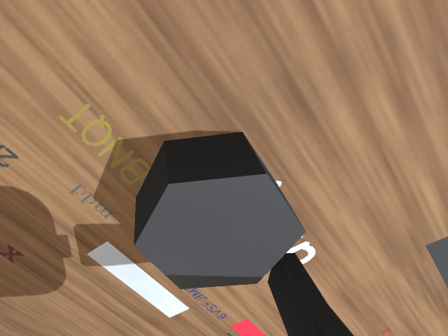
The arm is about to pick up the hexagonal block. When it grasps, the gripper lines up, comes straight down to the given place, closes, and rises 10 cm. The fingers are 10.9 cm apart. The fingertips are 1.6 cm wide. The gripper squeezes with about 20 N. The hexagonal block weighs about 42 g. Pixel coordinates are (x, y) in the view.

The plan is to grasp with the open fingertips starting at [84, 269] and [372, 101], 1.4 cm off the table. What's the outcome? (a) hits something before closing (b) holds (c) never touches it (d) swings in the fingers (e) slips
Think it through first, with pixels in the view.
Way in: clear.
The fingers overlap it by 1.2 cm from their tips.
Width at the pads: 4.5 cm
Once gripped, the pads press on it head-on.
Weight: about 42 g
Center of mass: [210, 212], 0.7 cm horizontally from the middle of where it's gripped
The pads can hold that.
Answer: b
